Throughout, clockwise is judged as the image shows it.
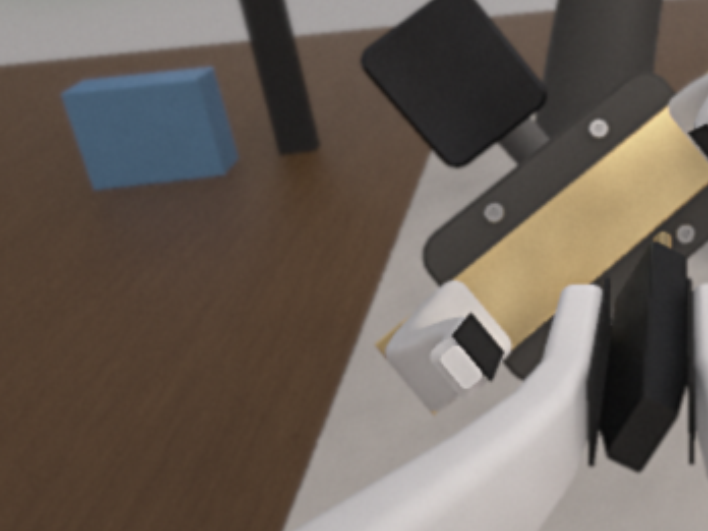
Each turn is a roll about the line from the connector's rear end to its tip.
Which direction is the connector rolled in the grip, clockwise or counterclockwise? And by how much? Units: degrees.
clockwise, 30°
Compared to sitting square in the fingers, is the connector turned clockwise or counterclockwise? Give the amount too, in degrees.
clockwise, 30°
